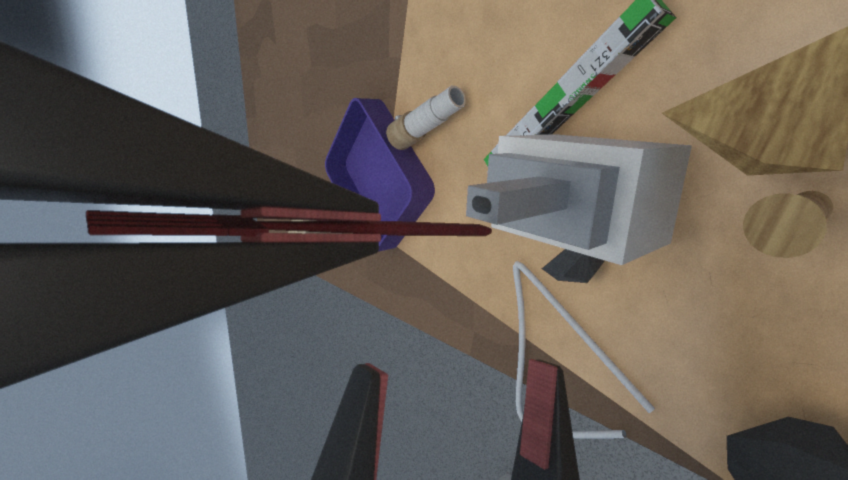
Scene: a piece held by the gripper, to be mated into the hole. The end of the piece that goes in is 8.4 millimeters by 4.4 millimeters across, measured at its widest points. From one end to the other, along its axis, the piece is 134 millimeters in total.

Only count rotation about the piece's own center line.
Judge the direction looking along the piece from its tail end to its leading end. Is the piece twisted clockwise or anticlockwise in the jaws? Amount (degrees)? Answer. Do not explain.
13.8 deg clockwise
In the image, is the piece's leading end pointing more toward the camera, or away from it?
Away
